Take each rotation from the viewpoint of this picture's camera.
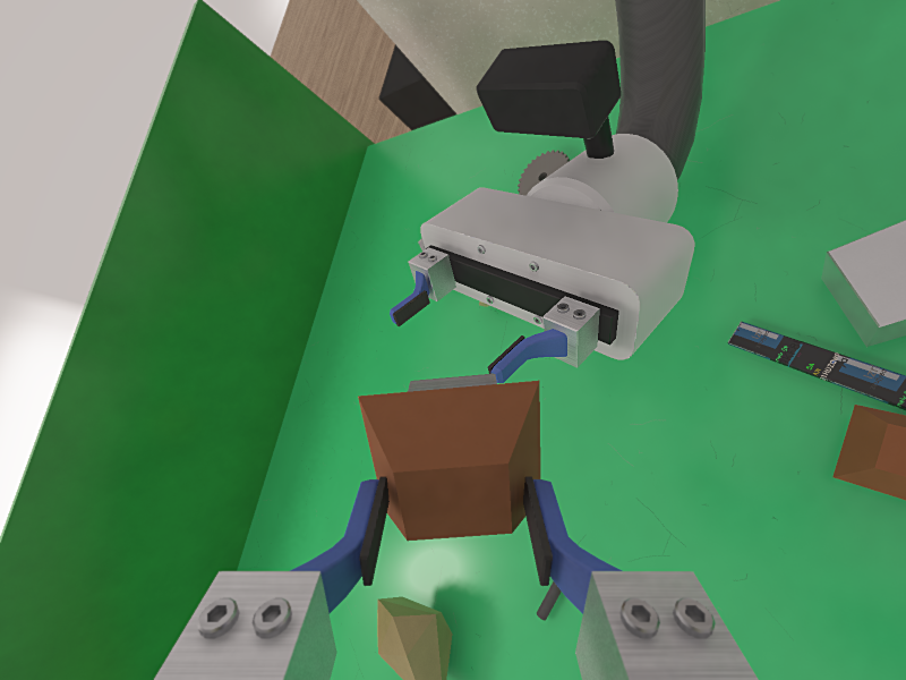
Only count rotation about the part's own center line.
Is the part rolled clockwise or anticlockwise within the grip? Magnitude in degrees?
6 degrees anticlockwise
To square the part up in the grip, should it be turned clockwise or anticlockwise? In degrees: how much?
6 degrees clockwise
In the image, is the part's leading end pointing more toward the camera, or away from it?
Away
